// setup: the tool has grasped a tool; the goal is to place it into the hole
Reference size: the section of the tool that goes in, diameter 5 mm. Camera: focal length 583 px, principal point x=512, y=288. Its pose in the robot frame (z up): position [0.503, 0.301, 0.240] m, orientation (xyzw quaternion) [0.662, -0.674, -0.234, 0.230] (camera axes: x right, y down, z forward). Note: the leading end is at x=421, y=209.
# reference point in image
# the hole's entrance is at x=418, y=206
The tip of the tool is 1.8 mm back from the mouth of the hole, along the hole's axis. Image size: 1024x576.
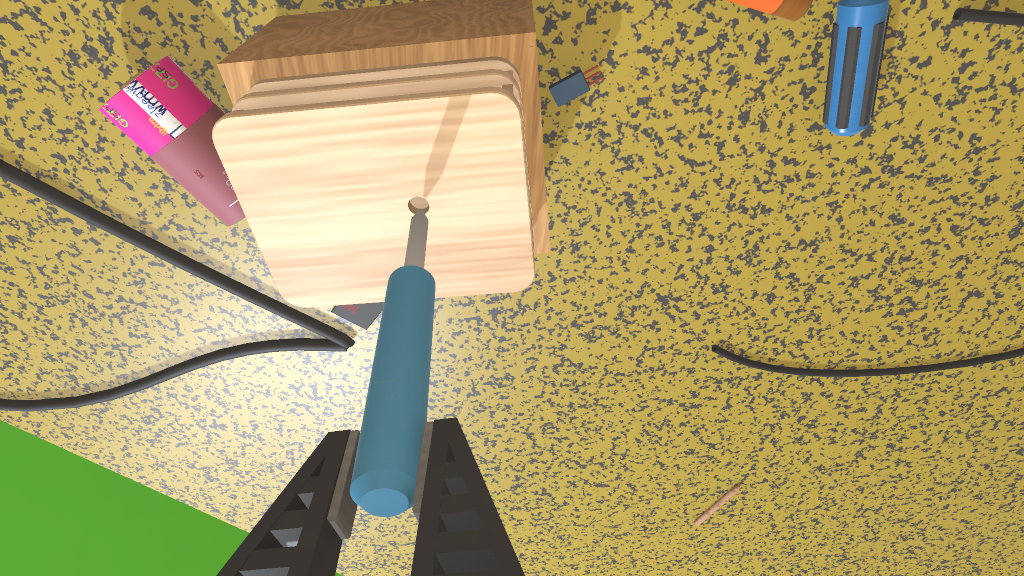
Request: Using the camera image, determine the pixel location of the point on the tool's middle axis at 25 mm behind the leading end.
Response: x=415, y=253
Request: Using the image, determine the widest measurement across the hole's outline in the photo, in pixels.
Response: 22
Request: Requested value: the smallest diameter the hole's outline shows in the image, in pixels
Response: 18
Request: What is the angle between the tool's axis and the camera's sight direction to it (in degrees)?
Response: 28
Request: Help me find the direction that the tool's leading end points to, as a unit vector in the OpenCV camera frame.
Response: [-0.07, -0.57, 0.82]
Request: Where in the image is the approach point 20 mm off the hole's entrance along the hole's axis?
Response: x=409, y=243
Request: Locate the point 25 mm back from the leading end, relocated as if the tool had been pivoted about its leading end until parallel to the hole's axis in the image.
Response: x=409, y=258
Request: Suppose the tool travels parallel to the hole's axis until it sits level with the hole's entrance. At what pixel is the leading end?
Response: x=421, y=206
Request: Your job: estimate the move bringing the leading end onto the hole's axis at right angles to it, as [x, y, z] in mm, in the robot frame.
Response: [0.2, 1.0, 0.0]
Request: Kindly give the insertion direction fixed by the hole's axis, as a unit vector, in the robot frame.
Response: [0.00, 0.00, -1.00]
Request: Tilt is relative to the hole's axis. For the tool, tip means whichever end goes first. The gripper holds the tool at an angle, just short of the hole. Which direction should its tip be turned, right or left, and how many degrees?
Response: Right, 3 degrees
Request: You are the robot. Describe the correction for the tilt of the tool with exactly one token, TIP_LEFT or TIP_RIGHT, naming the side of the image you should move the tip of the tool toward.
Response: TIP_RIGHT
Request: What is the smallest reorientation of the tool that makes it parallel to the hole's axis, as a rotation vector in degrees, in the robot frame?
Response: [-4, -3, 0]
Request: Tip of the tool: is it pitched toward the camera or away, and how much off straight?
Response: Away, 4°
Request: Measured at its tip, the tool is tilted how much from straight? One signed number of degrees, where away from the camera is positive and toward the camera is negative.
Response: +4°
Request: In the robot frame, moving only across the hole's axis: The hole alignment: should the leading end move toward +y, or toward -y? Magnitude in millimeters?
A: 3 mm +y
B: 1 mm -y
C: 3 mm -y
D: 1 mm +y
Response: D
